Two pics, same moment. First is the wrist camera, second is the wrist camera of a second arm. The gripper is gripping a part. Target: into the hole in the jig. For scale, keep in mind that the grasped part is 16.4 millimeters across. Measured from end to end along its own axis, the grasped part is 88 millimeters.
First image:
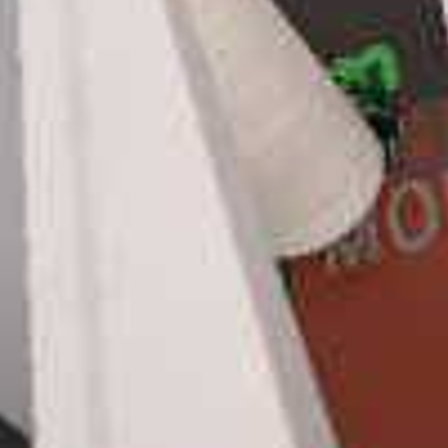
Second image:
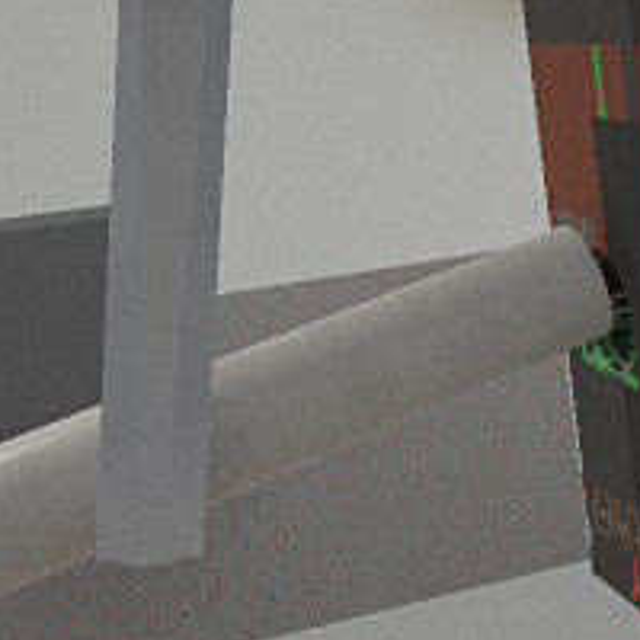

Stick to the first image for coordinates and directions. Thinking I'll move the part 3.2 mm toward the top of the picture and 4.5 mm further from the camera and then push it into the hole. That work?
No. Tilt the part's rear end 8.5° toward the bottom of the picture and 7.6° nearer to the camera, pivoting on its leading end. Then make that move, and guide it straight in.
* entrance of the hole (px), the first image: (312, 146)
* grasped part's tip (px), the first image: (306, 185)
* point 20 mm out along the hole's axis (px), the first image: (194, 40)
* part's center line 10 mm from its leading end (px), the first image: (251, 115)
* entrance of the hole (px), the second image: (604, 315)
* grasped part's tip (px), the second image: (585, 279)
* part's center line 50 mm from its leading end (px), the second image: (220, 428)
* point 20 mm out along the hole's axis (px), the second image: (466, 345)
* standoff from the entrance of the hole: 2.0 mm
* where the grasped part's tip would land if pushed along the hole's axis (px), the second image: (599, 276)
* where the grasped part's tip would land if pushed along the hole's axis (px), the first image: (318, 195)
